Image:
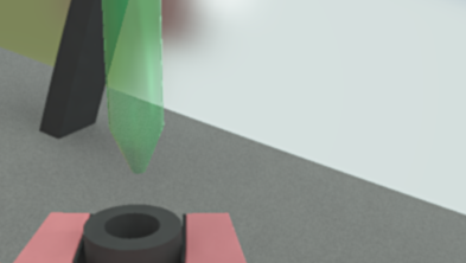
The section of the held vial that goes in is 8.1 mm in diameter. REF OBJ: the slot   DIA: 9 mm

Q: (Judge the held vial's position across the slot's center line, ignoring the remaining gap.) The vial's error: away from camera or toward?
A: Toward the camera.

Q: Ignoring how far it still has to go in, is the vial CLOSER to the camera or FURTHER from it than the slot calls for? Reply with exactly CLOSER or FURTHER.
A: CLOSER

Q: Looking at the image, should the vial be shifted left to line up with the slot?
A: Yes

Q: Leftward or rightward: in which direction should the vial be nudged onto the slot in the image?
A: Leftward
